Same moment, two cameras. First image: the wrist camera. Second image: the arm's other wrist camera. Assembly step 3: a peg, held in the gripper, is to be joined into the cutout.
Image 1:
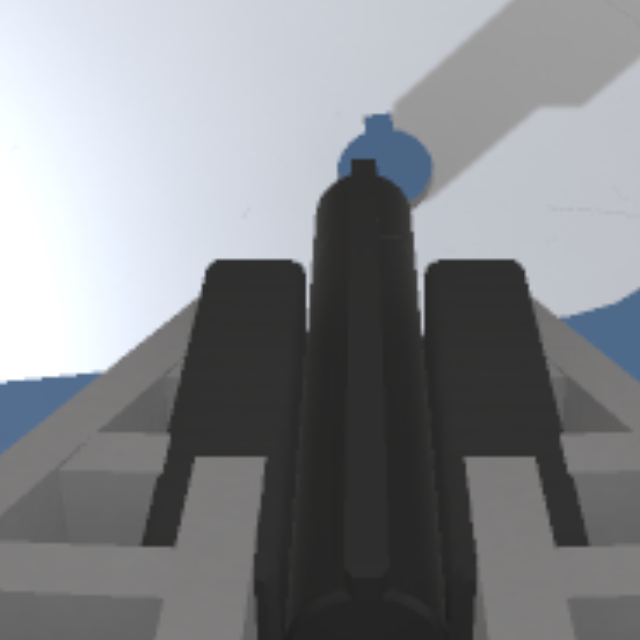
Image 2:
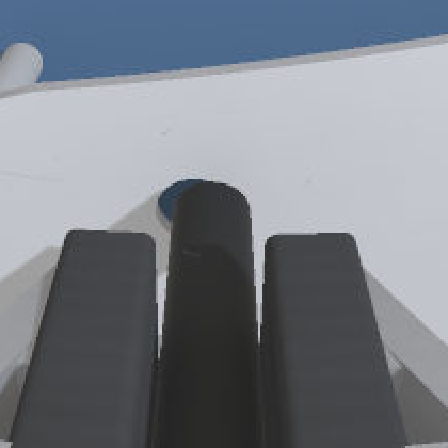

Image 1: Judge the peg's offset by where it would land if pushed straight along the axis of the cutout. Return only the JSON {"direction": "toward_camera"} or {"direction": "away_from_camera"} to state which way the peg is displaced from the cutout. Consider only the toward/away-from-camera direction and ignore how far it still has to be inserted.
{"direction": "away_from_camera"}

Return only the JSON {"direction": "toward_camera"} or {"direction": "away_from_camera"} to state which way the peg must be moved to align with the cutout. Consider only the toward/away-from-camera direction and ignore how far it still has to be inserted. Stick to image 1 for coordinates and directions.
{"direction": "toward_camera"}

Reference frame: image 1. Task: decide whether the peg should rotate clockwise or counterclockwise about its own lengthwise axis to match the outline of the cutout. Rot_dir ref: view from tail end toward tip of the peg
Counterclockwise

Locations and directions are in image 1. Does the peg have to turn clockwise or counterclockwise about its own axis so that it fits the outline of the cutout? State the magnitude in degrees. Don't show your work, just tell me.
Counterclockwise, 7.8 degrees

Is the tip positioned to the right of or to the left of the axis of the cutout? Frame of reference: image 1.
Left

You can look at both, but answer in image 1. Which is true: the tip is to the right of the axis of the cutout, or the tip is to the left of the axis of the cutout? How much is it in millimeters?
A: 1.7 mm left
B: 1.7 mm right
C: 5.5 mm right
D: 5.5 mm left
A
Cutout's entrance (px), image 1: x=385, y=173
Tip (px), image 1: x=363, y=215
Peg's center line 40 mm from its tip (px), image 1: x=365, y=545
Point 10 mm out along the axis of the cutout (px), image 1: x=388, y=226
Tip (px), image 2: x=211, y=211
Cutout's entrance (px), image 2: x=194, y=210
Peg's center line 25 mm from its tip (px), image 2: x=209, y=408
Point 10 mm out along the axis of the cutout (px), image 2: x=191, y=272
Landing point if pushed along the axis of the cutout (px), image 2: x=212, y=193
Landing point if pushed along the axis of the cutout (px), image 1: x=363, y=198
